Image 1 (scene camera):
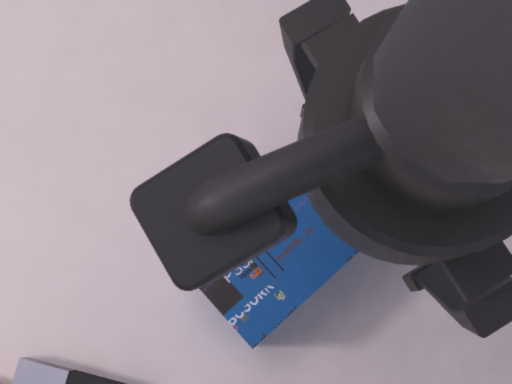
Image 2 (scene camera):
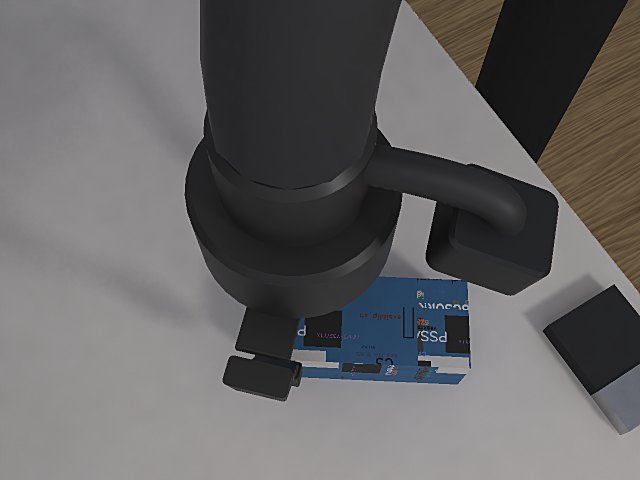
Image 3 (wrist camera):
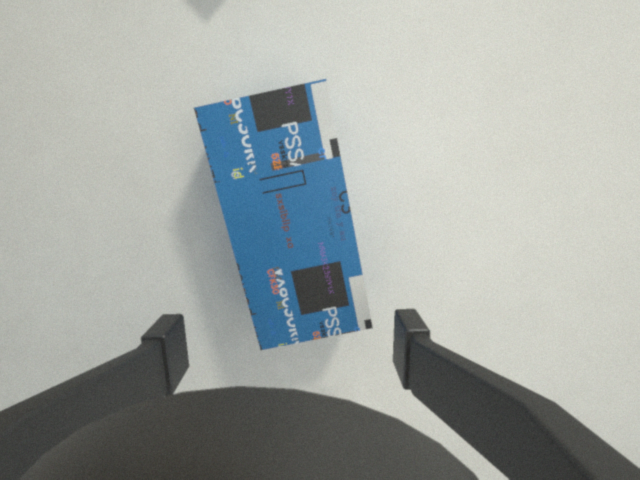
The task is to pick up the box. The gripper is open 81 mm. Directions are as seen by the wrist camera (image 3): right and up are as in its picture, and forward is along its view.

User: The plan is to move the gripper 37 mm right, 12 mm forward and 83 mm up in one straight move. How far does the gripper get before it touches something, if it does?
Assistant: About 39 mm
